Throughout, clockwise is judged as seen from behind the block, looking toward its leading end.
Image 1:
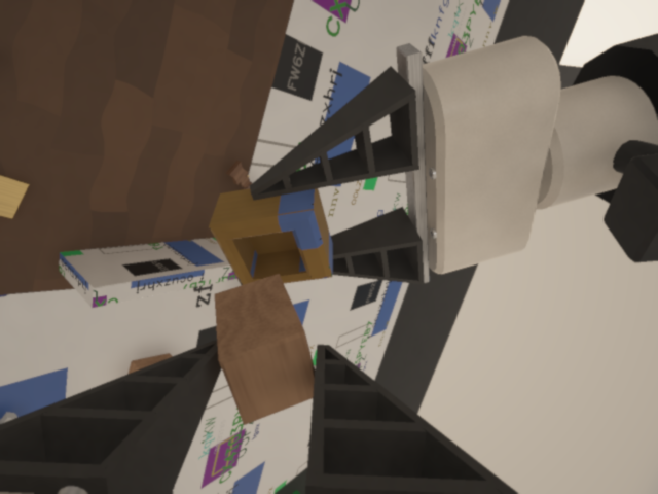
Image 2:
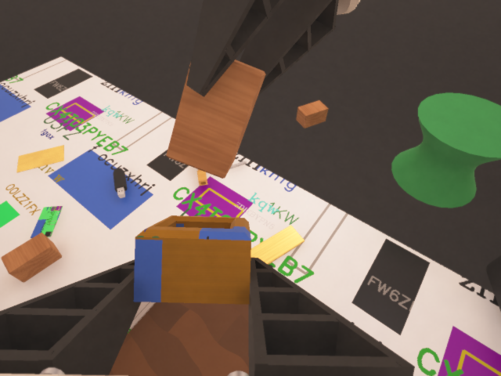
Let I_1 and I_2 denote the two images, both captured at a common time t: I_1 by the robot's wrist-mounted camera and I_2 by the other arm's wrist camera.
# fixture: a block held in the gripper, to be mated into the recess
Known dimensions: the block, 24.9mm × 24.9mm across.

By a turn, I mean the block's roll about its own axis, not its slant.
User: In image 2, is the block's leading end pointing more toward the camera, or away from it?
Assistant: Away

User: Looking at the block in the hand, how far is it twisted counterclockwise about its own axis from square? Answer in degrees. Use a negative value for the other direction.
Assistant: 14
